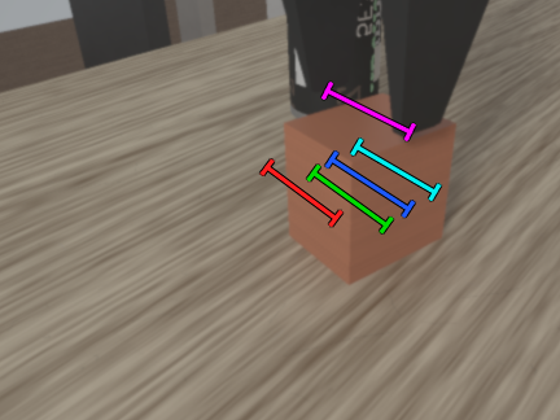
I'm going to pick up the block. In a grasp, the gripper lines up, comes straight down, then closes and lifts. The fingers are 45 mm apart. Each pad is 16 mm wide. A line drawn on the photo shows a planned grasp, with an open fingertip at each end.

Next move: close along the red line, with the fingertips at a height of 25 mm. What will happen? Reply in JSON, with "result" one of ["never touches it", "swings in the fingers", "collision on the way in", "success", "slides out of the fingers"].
{"result": "collision on the way in"}
